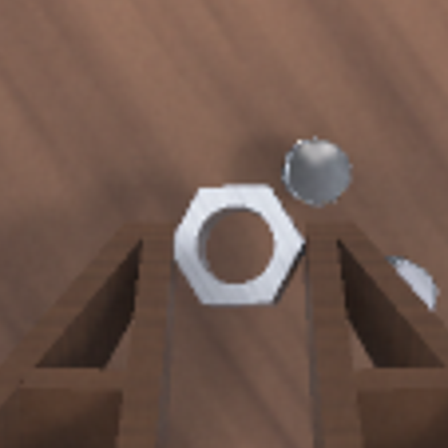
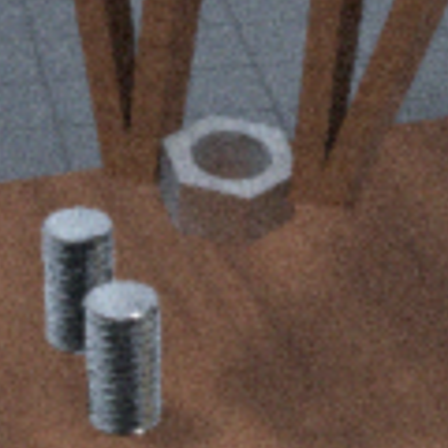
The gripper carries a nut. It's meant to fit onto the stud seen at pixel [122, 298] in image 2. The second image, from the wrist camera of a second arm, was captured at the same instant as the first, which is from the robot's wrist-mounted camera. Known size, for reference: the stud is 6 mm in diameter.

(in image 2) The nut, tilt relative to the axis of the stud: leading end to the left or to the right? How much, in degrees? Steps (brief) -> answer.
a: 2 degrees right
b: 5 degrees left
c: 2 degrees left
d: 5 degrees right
Leading end at (225, 207)
10 mm back along its center line: (237, 103)
If it were straight, that would be at (225, 92)
The difference has a component of 10.9 px to the right
At about 13.0 px/mm, that's 10.9 / 13.0 = 0.8 mm
Its tail end leans asin(0.8 / 10) = 5° that way, so its leading end points to the left
So: b

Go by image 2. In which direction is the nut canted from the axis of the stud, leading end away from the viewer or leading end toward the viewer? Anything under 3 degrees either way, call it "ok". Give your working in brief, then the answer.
Leading end at (225, 207)
10 mm back along its center line: (237, 103)
If it were straight, that would be at (225, 92)
The difference has a component of 9.6 px toward the viewer
At about 5.5 px/mm, that's 9.6 / 5.5 = 1.7 mm
Its tail end leans asin(1.7 / 10) = 10° that way, so its leading end points away from the viewer
So: away

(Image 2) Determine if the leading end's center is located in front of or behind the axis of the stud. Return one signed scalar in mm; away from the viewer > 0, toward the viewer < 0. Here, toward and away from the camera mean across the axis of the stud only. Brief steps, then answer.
Leading end at (225, 207), stud at (122, 298)
Gap along the axis ≈ 5.8 mm
Pushed straight on, it lands at (225, 270)
Its miss has a component of 26.0 px away from the viewer
Scale that way ≈ 6.18 px/mm
Offset = 26.0 / 6.18 = 4.2 mm
So: +4.2

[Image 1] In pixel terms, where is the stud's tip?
(317, 172)

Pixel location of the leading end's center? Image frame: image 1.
(243, 250)

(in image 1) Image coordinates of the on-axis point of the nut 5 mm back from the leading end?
(235, 245)

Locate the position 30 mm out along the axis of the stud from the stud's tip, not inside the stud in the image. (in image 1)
(338, 175)

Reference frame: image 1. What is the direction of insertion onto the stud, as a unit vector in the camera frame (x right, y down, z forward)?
[-0.01, 0.20, 0.98]

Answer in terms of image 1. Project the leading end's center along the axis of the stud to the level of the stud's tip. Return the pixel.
(243, 246)
